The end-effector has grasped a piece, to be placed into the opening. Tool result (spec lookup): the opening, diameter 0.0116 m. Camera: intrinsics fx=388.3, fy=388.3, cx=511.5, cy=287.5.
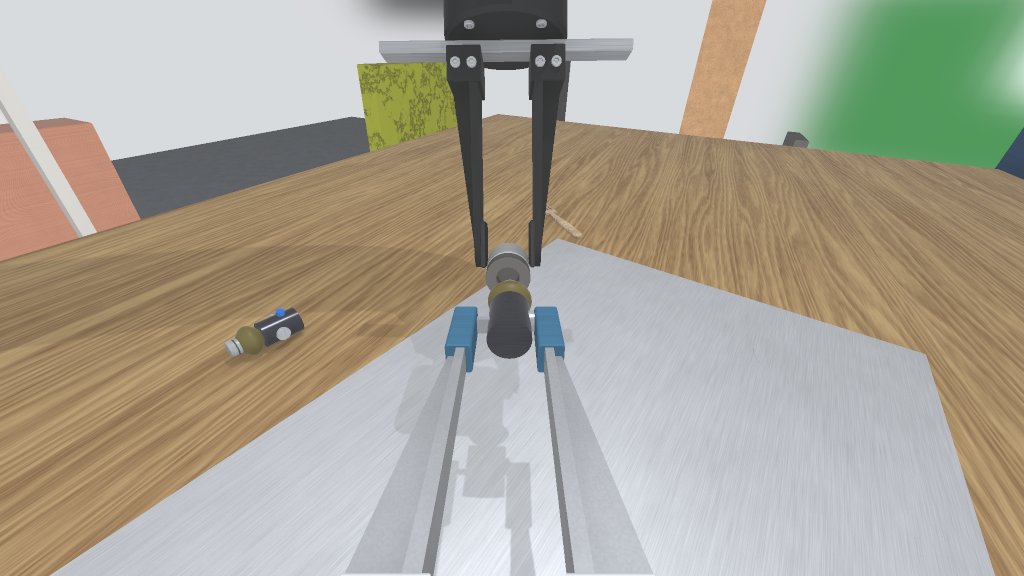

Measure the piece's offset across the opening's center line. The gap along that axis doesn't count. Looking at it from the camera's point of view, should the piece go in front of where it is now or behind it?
front
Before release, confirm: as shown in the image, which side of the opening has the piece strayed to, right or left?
Right
